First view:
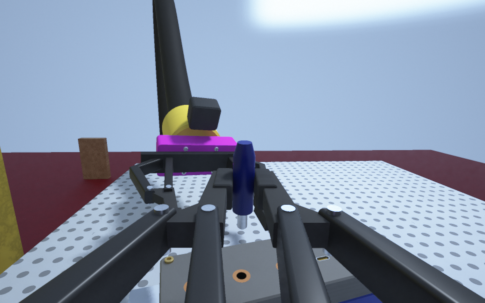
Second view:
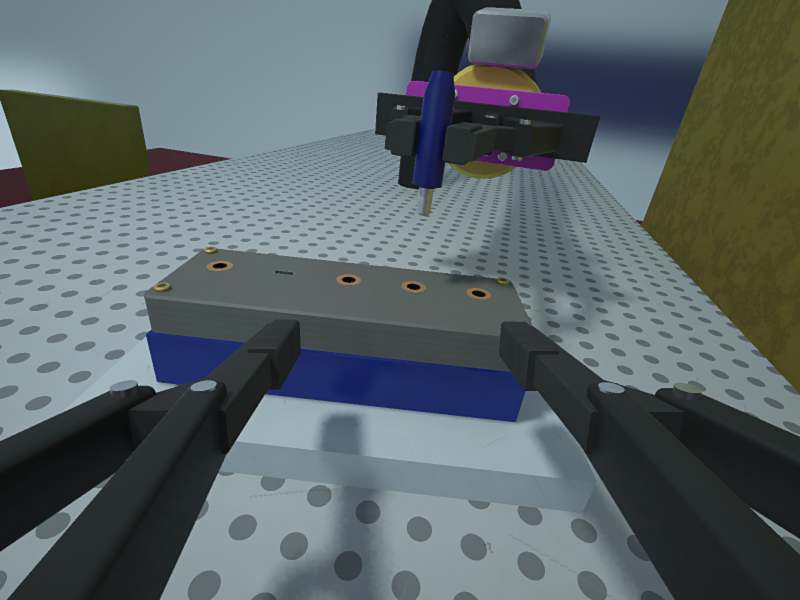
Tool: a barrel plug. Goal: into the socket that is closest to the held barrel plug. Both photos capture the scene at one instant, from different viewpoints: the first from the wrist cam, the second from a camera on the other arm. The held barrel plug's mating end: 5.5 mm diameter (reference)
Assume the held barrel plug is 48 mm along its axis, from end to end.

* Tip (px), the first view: (242, 227)
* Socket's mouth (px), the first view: (241, 275)
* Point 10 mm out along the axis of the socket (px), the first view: (241, 260)
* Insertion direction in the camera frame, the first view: [-0.01, 0.97, 0.23]
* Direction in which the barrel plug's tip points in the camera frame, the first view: [-0.02, 0.95, 0.32]
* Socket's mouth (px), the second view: (413, 286)
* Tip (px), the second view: (422, 214)
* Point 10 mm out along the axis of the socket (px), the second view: (416, 264)
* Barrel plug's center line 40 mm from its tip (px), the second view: (439, 99)
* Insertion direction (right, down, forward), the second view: [-0.09, 0.88, 0.46]
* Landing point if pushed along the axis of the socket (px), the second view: (413, 286)
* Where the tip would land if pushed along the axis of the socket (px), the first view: (241, 275)
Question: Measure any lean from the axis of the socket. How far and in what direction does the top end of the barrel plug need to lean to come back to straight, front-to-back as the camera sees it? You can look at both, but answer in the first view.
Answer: 6° away from the camera
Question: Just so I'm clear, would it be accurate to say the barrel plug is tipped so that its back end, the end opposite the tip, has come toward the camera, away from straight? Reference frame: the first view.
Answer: Yes
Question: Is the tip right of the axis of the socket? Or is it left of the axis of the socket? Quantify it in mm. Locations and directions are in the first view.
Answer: Left, 0.1 mm
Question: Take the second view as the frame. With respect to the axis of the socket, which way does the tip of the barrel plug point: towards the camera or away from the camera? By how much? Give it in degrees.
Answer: Towards, 6 degrees
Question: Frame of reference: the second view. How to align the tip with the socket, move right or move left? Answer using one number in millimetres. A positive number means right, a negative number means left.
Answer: -0.1
